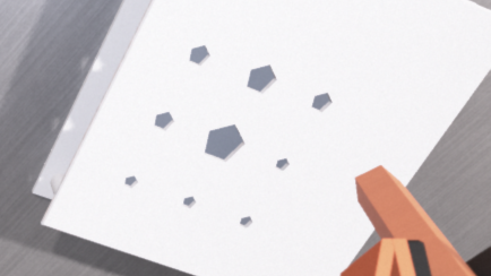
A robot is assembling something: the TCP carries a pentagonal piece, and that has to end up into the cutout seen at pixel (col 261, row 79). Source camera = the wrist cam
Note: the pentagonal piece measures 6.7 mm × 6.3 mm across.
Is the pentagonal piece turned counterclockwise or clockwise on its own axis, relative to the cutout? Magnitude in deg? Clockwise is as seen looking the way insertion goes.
Counterclockwise, 20 degrees
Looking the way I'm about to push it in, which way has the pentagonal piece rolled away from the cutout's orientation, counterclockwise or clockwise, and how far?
Counterclockwise, 20°.
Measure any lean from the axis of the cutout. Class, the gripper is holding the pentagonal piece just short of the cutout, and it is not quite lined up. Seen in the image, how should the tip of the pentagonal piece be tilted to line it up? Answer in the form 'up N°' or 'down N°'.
up 5°
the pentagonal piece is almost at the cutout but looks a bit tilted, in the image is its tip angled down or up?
its tip is angled down.
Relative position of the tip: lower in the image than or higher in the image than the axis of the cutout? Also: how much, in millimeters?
Higher, 5.3 mm
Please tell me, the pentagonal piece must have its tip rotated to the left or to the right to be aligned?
To the left.
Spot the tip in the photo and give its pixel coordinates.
(375, 185)
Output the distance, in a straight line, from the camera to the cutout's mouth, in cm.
22.0 cm
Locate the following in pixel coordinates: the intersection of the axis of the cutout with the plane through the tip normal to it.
(407, 215)
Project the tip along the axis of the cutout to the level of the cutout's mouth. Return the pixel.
(236, 56)
